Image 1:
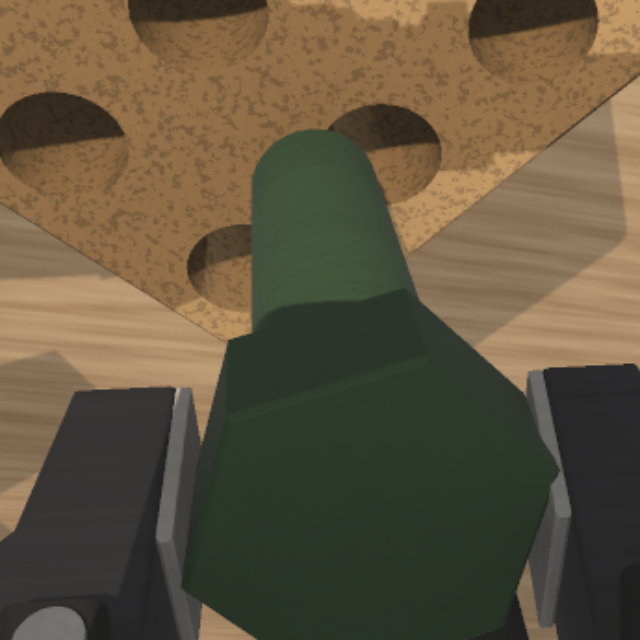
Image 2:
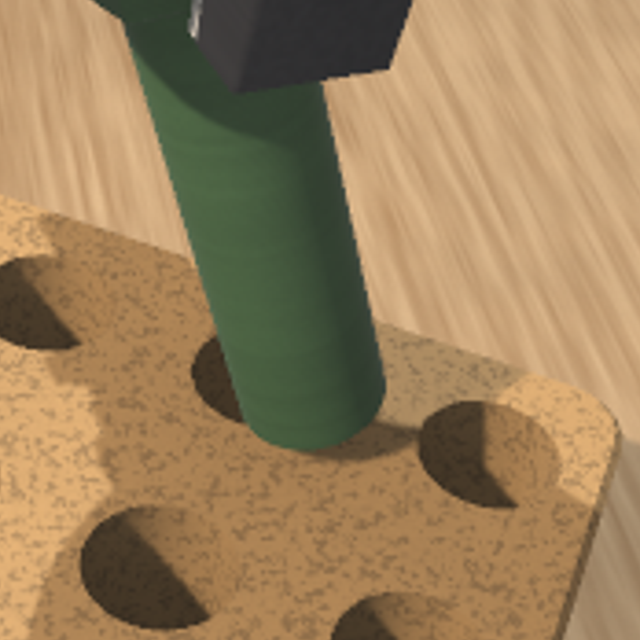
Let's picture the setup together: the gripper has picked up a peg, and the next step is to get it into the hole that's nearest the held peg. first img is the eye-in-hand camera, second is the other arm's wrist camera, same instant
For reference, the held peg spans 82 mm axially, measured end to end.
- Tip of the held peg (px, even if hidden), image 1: x=313, y=184
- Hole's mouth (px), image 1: x=380, y=156
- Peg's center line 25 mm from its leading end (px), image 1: x=324, y=249
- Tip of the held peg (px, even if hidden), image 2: x=315, y=403
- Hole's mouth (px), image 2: x=263, y=376
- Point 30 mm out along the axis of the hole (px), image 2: x=293, y=191
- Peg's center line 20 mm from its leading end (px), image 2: x=286, y=290
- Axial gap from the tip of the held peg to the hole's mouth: 3.9 mm
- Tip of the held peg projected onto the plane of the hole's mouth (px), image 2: x=311, y=425
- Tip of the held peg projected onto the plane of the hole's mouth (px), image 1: x=314, y=169
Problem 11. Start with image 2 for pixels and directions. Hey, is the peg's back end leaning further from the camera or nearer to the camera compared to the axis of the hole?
Nearer
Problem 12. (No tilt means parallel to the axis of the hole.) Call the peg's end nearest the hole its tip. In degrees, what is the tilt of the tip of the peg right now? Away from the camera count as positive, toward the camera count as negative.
+6°
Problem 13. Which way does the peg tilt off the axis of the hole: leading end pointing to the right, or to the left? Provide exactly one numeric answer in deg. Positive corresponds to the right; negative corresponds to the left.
17
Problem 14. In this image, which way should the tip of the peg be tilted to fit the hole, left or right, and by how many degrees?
Left, 17 degrees
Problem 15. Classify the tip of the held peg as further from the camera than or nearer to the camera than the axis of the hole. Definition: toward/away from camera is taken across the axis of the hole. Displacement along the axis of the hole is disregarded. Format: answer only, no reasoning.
Nearer
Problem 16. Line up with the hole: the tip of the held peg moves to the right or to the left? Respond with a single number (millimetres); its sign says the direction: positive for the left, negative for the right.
7.0
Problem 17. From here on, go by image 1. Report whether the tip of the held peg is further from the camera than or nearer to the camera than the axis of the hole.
Further
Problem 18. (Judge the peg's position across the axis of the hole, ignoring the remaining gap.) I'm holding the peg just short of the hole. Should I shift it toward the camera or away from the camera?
I should shift it toward the camera.
